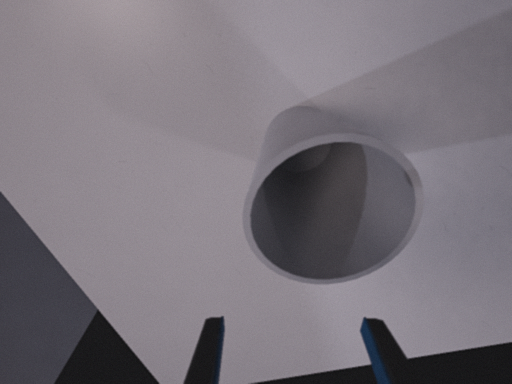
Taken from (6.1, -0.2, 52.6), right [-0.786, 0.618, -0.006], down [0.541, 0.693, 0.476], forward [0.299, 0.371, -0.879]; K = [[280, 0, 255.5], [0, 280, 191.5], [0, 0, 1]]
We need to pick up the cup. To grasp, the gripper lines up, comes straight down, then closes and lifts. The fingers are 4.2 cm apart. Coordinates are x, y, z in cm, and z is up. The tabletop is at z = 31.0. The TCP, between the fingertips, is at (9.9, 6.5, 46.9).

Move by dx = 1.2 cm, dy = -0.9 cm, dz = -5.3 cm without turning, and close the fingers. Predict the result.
It's held firmly, and lifts cleanly.

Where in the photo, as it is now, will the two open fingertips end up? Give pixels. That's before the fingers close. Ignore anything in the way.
(206, 223) and (294, 224)

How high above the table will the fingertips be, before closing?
10.6 cm
